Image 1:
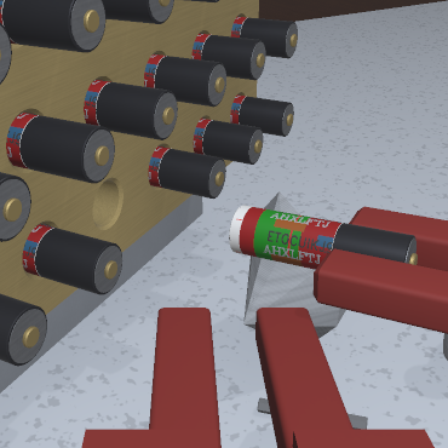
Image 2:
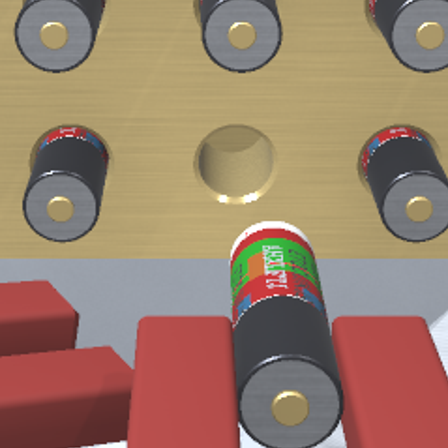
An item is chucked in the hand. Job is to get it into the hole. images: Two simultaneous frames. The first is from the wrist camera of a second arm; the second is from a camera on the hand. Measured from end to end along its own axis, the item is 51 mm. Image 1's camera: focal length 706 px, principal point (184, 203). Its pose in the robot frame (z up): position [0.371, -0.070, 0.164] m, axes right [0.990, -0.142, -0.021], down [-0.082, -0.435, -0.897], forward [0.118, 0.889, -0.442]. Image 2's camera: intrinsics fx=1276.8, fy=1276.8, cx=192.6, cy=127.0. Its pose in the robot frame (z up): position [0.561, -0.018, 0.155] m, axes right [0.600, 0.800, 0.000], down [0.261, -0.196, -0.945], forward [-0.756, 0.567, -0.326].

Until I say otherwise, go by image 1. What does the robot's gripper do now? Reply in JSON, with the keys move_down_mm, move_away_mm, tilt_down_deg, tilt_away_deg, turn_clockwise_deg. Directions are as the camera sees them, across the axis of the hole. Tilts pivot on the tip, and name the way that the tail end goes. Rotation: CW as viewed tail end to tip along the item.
{"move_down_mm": 1.7, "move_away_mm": -4.5, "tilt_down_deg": 2, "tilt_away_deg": 2, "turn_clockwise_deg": 0}
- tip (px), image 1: (238, 228)
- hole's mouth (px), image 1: (108, 204)
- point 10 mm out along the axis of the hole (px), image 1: (135, 210)
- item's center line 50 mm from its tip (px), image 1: (410, 262)
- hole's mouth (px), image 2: (235, 164)
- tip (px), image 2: (272, 259)
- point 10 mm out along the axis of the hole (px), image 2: (237, 182)
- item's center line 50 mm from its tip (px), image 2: (289, 405)
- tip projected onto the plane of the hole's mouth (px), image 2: (259, 168)
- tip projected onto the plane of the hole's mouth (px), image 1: (116, 200)
